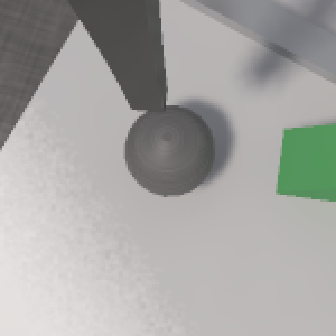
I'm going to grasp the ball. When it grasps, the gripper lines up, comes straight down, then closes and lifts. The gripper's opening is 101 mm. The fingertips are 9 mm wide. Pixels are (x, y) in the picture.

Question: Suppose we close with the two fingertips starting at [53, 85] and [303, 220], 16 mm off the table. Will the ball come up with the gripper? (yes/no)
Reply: yes
